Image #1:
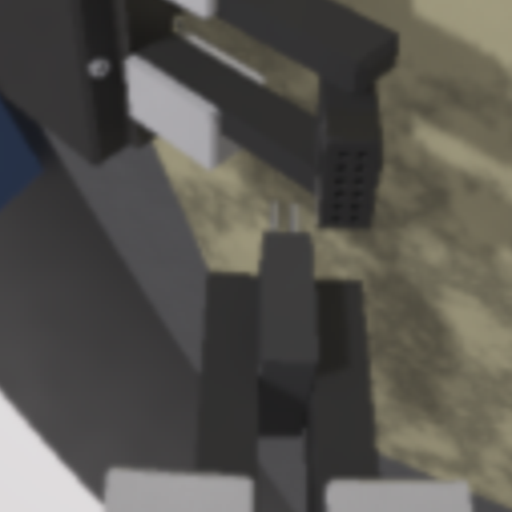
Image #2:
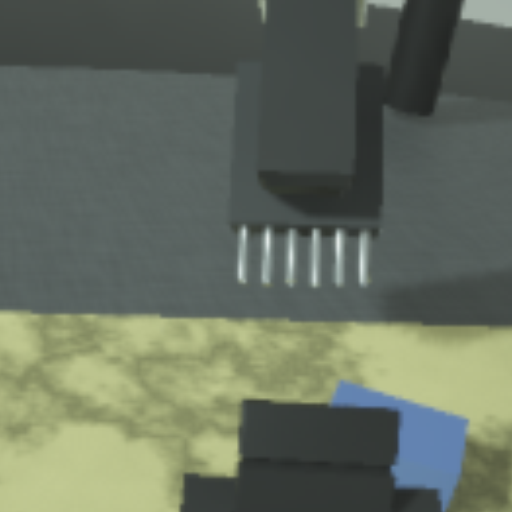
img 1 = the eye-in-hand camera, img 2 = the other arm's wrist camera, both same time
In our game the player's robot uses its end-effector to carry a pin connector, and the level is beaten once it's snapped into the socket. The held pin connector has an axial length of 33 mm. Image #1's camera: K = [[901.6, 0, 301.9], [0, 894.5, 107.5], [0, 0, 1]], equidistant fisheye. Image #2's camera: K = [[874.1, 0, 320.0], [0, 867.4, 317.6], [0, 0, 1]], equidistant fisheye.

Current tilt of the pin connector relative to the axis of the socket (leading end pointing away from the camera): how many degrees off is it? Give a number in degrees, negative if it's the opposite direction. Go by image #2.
0
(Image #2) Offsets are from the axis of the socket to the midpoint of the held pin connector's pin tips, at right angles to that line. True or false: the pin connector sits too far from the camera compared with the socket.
False
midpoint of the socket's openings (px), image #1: (349, 188)
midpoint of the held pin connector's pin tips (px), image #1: (280, 241)
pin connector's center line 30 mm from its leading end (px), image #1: (282, 383)
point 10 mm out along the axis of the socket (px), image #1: (352, 227)
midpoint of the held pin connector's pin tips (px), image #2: (303, 284)
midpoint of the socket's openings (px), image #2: (319, 404)
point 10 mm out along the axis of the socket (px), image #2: (323, 342)
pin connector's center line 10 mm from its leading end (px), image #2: (305, 217)
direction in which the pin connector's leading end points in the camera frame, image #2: [-0.03, 1.00, -0.08]
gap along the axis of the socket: 18 mm
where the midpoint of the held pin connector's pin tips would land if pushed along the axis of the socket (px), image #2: (294, 404)
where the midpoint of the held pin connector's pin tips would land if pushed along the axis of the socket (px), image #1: (280, 170)
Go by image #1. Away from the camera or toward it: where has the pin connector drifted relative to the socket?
Toward it
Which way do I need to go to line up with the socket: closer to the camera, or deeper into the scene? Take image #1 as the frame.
Deeper into the scene.
